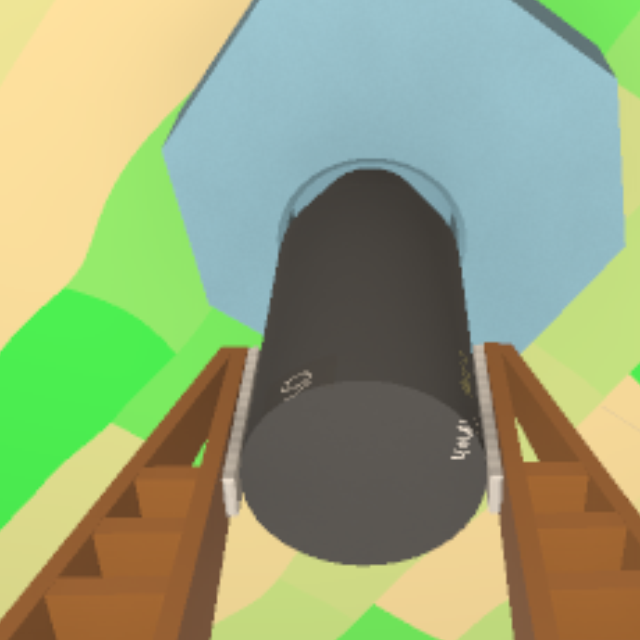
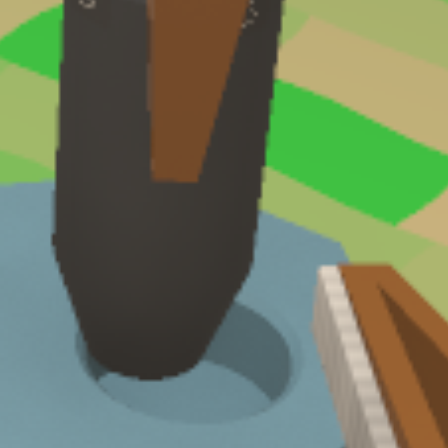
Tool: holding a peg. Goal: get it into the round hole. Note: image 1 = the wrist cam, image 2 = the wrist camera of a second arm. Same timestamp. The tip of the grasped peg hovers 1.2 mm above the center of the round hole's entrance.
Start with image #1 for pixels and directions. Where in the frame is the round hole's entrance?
[372, 244]
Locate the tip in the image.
[370, 214]
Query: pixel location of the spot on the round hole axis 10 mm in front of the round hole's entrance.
[371, 272]
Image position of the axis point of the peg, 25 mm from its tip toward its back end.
[368, 287]
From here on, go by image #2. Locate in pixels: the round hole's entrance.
[188, 346]
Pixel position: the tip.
[144, 340]
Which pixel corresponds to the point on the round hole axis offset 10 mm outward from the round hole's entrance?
[193, 296]
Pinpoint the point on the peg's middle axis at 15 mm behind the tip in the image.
[151, 264]
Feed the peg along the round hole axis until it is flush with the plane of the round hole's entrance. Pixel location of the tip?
[144, 345]
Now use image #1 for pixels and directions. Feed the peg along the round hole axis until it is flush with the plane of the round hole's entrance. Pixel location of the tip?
[370, 211]
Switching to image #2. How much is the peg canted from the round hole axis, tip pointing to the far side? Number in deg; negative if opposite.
0
